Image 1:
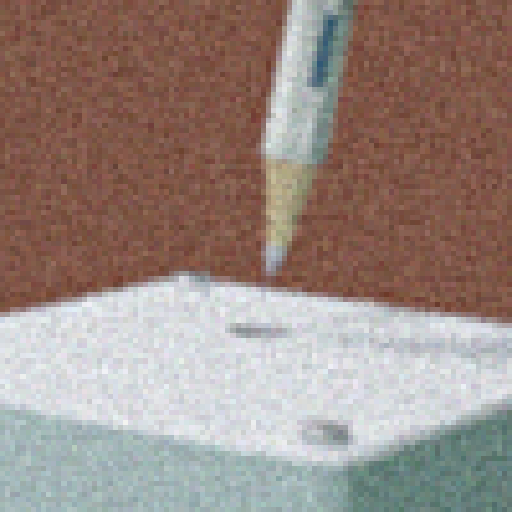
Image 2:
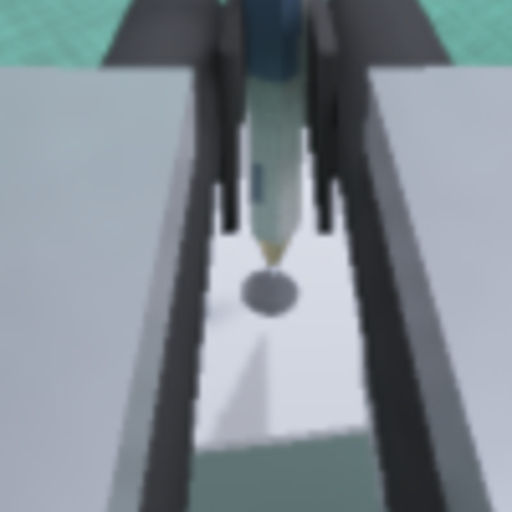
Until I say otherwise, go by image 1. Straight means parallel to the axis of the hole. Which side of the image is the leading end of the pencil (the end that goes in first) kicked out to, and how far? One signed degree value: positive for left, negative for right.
9°
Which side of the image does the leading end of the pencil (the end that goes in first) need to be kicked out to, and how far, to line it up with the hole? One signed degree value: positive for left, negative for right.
-9°
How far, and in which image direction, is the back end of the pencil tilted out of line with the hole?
9° to the right
